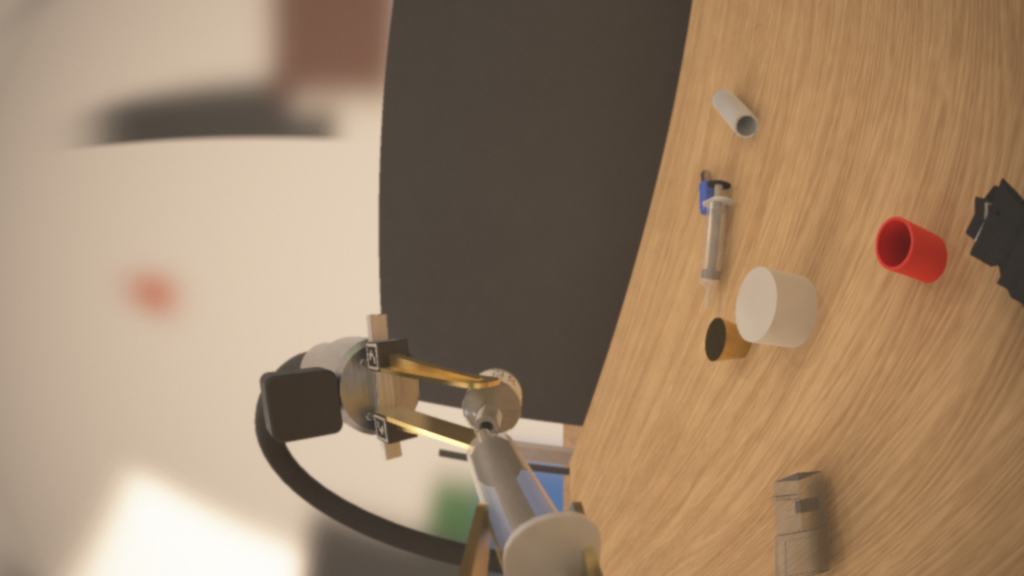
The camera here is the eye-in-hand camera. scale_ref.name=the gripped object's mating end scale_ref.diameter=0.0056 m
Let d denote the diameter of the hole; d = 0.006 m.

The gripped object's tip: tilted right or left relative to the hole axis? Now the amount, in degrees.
Left, 14.3°
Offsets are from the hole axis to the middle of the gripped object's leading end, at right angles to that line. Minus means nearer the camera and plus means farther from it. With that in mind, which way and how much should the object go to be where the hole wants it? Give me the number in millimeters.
+1.2 mm
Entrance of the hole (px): (486, 428)
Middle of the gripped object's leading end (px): (483, 433)
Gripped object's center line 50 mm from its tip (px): (514, 503)
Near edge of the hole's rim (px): (488, 421)
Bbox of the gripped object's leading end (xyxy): [477, 428, 489, 439]
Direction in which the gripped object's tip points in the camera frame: [-0.24, -0.03, 0.97]
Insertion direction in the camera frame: [0.02, -0.02, 1.00]
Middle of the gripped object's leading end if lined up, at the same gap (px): (484, 436)
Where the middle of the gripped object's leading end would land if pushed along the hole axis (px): (486, 425)
